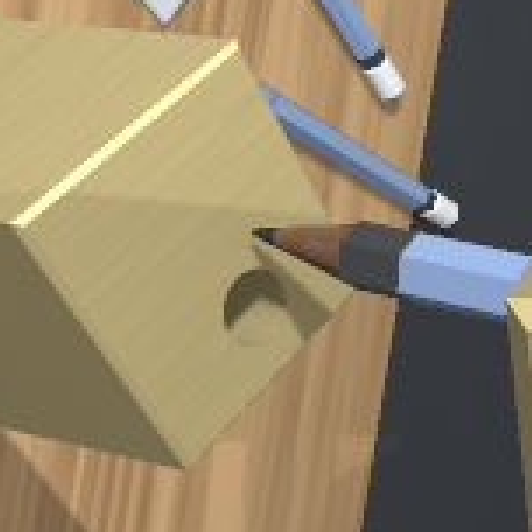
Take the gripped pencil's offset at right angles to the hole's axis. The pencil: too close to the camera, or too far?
Too close
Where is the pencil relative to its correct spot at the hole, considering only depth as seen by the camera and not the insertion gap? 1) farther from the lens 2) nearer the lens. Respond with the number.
2
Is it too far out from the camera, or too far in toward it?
Too far in toward the camera, 4.1 mm.
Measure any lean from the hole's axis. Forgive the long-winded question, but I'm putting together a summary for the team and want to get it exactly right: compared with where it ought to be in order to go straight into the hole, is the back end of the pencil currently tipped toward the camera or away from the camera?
Away
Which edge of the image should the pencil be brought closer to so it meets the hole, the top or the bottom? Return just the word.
bottom
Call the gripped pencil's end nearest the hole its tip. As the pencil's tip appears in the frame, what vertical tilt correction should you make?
Tip tilted down
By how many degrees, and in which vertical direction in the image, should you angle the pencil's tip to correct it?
3° down
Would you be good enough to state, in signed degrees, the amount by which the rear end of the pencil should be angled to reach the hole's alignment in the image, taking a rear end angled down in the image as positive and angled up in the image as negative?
-3°
